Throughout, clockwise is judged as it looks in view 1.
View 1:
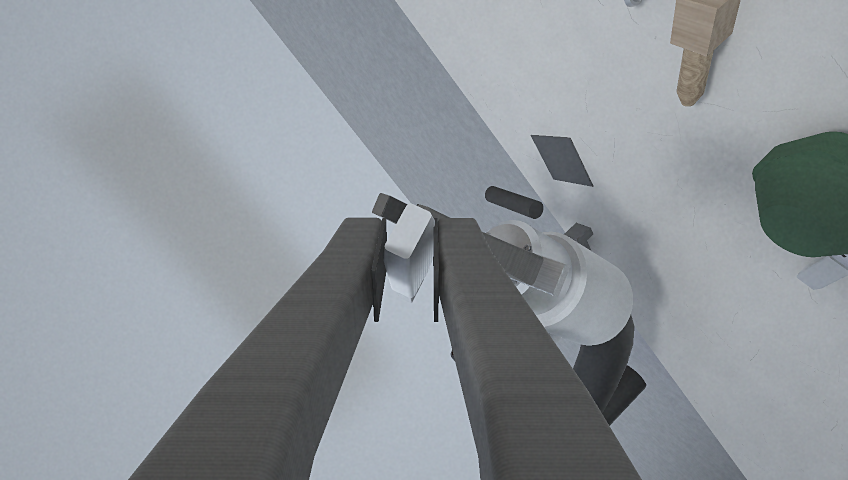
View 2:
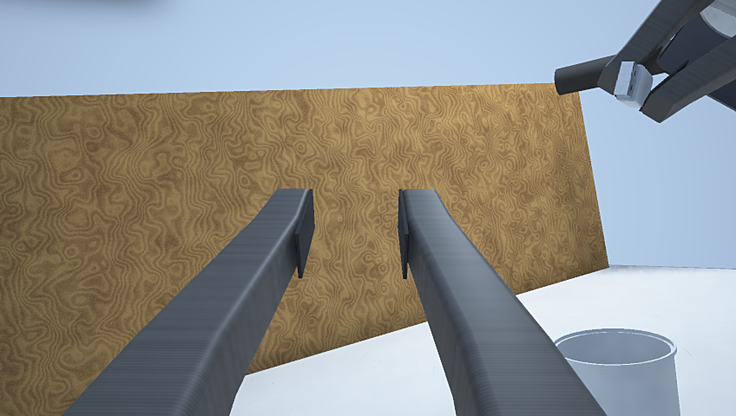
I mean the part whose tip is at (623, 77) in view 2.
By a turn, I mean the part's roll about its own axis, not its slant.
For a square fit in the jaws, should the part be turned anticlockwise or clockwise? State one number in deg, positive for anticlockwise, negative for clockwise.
26
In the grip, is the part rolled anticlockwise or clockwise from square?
Clockwise
